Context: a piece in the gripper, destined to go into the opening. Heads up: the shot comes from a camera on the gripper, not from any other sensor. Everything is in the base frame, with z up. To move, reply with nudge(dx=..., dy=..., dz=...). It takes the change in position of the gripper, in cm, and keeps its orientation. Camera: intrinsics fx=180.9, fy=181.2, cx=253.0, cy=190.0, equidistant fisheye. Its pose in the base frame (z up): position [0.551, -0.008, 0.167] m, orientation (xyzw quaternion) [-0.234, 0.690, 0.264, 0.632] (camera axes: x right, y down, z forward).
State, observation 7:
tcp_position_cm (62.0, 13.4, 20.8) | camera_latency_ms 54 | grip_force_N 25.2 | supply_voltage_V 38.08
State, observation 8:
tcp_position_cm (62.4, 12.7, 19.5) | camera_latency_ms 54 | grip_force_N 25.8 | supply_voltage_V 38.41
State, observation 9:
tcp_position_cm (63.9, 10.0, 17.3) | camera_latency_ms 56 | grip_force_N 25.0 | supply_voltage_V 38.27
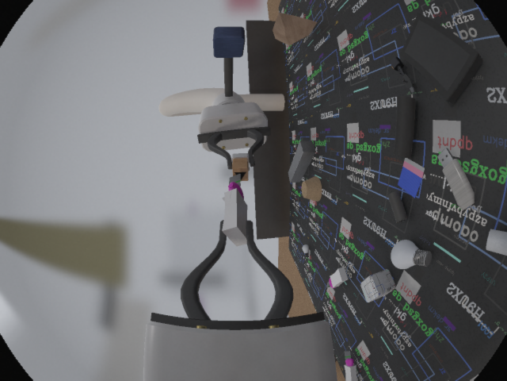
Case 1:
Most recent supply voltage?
38.27 V
